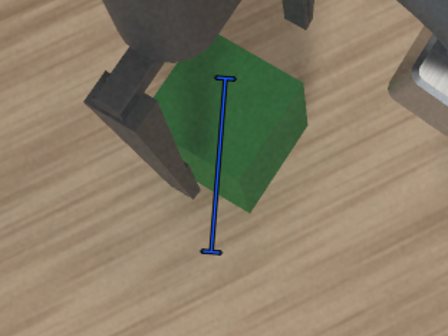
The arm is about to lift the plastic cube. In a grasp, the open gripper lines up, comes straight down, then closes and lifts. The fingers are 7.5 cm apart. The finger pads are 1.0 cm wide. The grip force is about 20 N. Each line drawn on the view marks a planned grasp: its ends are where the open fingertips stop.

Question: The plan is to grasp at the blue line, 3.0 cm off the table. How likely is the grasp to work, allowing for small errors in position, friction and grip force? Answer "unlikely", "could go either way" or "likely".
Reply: unlikely
